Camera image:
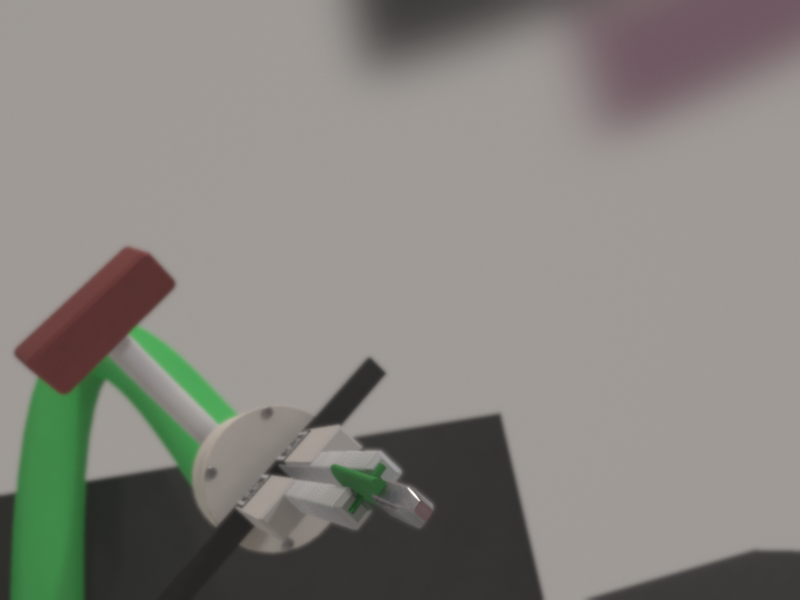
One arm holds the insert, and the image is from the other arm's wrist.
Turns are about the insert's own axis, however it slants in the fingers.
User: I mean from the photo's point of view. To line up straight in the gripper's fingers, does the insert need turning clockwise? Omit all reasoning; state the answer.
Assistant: yes
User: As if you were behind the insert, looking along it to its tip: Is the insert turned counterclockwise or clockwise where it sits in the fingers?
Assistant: clockwise
